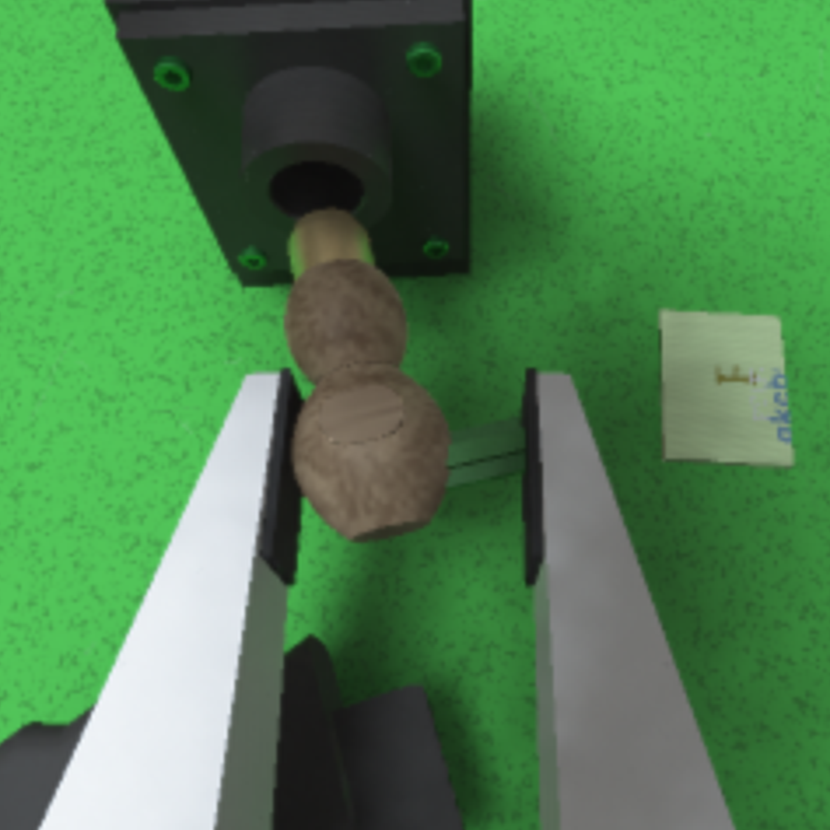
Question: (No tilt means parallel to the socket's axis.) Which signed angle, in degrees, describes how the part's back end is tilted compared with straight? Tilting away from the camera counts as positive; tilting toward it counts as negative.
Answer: +5°
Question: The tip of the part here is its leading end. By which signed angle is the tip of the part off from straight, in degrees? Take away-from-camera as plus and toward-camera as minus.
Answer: -5°
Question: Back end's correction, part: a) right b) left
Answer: b
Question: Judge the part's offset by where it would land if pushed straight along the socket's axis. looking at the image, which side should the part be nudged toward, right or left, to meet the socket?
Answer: left
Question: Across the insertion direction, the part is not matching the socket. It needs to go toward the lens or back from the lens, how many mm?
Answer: Toward the lens, 3 mm.
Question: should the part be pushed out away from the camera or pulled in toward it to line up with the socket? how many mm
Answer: pulled in toward the camera, 3 mm
